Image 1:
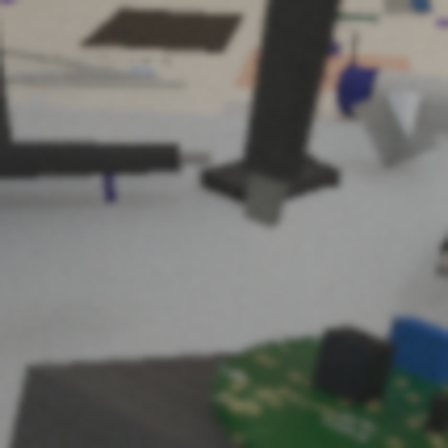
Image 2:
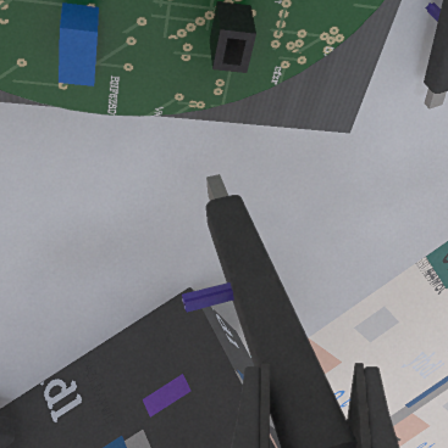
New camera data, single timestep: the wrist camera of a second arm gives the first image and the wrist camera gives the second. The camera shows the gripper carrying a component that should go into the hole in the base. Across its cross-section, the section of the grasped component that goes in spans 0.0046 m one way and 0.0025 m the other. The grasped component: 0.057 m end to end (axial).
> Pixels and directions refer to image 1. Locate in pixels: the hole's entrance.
(361, 335)
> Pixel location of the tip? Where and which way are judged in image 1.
(261, 221)
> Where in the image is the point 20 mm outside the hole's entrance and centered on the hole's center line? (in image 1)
(399, 189)
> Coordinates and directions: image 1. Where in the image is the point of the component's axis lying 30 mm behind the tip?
(302, 10)
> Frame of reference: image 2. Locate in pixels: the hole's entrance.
(234, 52)
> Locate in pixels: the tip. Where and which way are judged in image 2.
(213, 184)
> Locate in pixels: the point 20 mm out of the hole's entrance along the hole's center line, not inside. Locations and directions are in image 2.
(245, 132)
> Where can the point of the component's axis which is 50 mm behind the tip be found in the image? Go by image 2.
(308, 423)
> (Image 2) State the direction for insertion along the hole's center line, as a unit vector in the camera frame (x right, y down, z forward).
[-0.12, -0.74, 0.66]
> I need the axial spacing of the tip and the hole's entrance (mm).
9.5 mm
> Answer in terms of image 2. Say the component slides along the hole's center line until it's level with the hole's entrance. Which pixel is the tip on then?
(210, 148)
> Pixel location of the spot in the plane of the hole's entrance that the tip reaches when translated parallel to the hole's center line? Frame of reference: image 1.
(245, 285)
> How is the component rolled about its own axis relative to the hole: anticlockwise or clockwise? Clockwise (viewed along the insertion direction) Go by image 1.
anticlockwise
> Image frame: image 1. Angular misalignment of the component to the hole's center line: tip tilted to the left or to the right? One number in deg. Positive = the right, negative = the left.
2
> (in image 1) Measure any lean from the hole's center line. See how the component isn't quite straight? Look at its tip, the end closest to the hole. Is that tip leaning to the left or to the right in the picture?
Right
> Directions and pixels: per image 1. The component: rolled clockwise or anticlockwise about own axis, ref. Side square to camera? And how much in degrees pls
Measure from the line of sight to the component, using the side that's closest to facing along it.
Hard to tell from this view: probably between 44° clockwise and 14° anticlockwise. A closer look or another angle would help.
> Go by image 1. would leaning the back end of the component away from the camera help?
yes
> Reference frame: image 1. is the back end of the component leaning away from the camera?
no
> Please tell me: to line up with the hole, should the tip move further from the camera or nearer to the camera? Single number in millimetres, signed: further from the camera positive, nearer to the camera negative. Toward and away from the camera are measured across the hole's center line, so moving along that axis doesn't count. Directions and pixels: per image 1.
-14.1
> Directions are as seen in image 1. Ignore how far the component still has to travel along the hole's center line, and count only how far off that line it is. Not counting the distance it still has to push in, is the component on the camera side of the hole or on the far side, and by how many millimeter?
On the far side, 14.1 mm.
